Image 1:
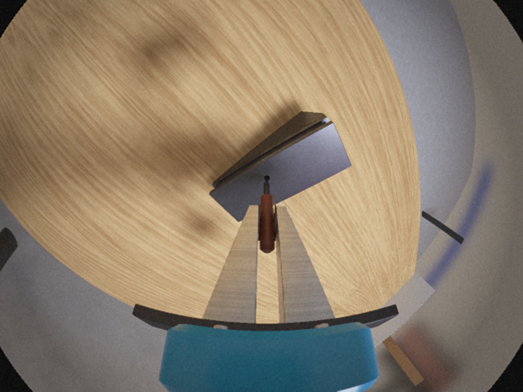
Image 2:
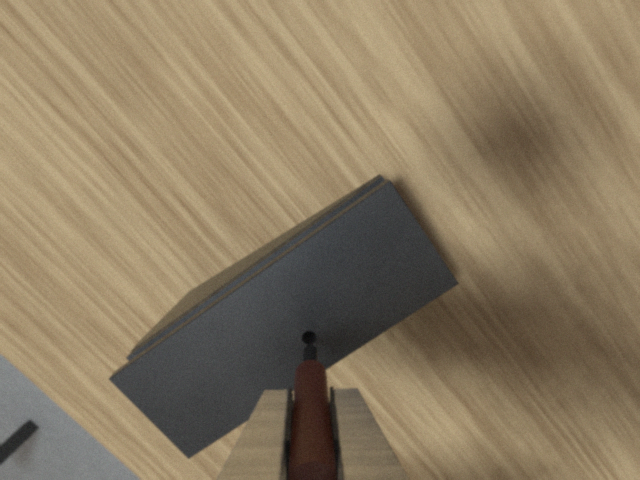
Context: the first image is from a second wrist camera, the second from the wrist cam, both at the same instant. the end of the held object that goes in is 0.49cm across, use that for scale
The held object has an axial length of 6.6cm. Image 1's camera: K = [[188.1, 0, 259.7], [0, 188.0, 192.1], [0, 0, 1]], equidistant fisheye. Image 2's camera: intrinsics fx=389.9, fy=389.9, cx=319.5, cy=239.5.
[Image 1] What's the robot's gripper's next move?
Swing the held object's rear end 5.8° towards the camera, pivoting on its tip. Move the held object 1 mm away from the camera. Then guide it straight in.
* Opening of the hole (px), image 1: (266, 177)
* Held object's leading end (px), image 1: (266, 178)
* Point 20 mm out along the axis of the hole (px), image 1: (267, 192)
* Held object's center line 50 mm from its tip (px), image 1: (267, 228)
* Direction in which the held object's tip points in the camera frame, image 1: [0.02, -0.69, 0.72]
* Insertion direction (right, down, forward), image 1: [0.01, -0.62, 0.79]
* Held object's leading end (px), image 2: (310, 342)
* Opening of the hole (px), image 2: (309, 337)
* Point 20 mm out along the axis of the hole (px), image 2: (309, 369)
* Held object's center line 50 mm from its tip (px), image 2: (311, 434)
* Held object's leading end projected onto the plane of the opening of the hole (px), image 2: (310, 339)
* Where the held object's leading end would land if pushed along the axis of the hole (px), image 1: (266, 177)

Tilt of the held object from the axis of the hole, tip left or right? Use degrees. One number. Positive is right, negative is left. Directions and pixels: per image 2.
-0.2

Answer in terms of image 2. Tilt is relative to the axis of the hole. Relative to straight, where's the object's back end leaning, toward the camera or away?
It's leaning toward the camera.

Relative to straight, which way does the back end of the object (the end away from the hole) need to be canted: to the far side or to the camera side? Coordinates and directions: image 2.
Far side
